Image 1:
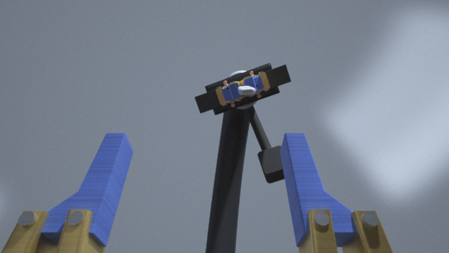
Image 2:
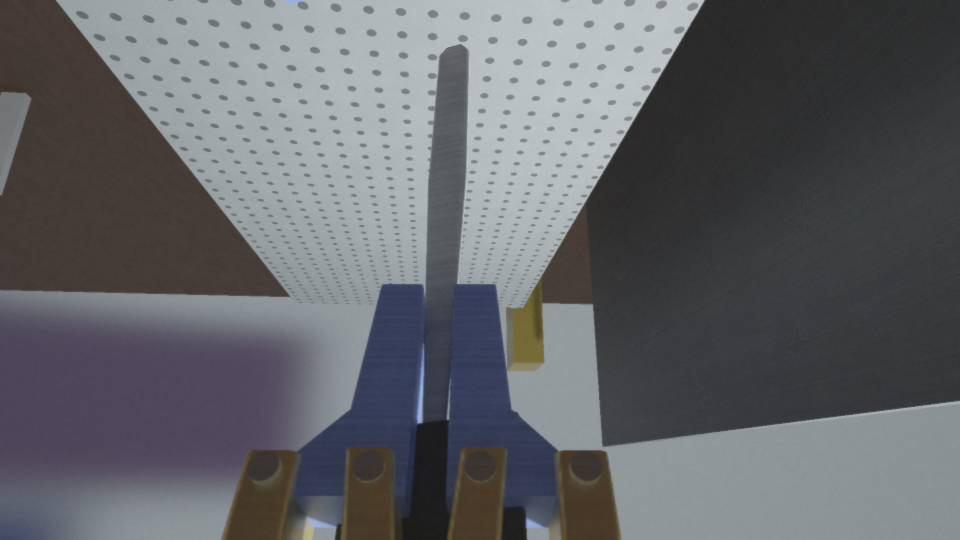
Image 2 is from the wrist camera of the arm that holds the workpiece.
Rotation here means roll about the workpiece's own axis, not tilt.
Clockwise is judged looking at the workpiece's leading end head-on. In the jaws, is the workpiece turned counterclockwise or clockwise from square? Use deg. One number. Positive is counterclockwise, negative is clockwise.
-16
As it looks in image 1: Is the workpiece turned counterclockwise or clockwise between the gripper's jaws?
Clockwise
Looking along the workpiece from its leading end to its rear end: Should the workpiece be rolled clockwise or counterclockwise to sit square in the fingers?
Counterclockwise
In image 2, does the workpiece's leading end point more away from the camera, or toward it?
Away
